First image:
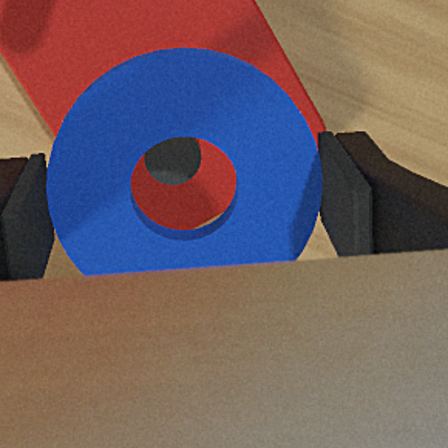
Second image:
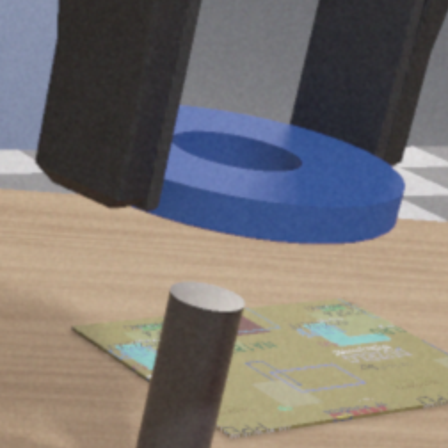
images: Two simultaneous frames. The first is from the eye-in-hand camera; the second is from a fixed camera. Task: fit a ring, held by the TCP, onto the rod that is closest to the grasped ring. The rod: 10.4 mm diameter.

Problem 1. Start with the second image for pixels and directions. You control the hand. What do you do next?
It's lined up and straight, so guide it straight on.
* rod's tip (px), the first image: (172, 157)
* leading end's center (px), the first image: (183, 180)
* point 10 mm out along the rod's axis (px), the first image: (173, 173)
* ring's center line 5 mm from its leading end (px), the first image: (184, 189)
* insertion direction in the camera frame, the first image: [0.01, -0.28, 0.96]
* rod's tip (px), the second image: (207, 296)
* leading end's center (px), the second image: (228, 186)
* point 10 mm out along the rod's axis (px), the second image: (222, 228)
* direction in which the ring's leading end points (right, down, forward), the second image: [-0.13, 0.93, 0.35]
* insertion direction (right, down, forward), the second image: [-0.13, 0.93, 0.35]
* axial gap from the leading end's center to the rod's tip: 17 mm
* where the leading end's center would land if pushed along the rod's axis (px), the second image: (202, 299)
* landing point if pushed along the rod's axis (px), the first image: (181, 153)
